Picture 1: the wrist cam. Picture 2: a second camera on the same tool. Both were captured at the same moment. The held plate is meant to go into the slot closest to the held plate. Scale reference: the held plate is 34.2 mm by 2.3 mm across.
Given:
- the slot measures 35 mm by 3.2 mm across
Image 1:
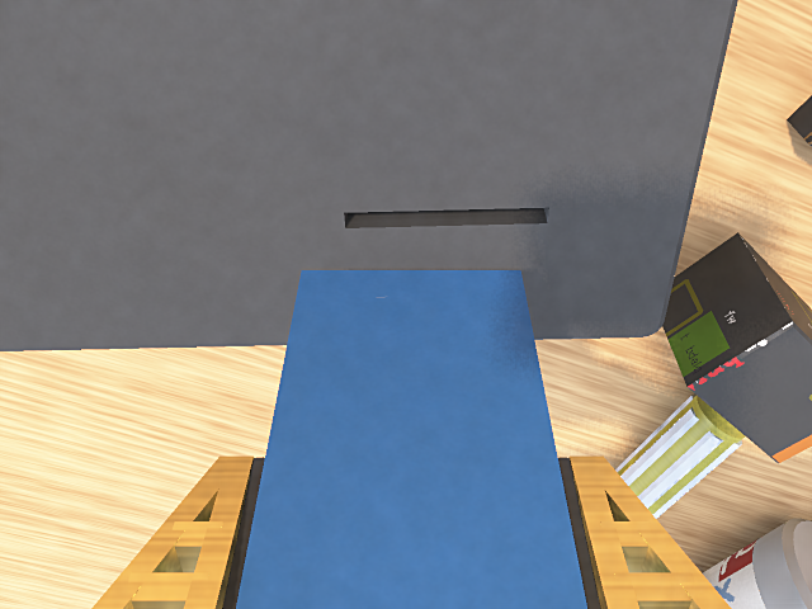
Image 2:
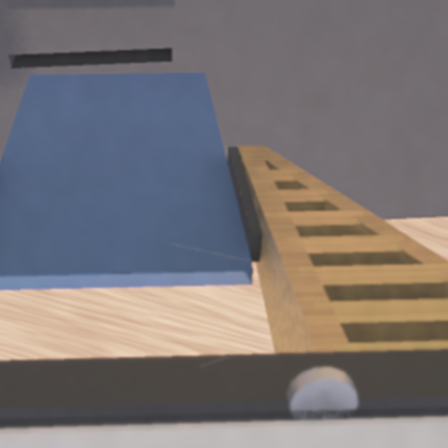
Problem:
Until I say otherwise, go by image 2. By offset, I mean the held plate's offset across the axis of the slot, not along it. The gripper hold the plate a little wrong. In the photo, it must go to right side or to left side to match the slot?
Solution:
Left side

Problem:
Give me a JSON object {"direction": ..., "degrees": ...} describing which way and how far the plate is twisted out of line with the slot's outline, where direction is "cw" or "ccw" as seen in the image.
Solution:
{"direction": "cw", "degrees": 2}

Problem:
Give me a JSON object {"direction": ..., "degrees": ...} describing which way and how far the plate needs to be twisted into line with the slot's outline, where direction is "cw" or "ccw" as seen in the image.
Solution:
{"direction": "ccw", "degrees": 2}

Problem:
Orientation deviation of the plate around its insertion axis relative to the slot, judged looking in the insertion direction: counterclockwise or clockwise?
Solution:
clockwise

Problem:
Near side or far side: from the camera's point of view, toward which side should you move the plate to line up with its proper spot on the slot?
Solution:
Far side

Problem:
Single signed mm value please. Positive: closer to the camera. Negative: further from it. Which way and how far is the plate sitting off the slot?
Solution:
1.8
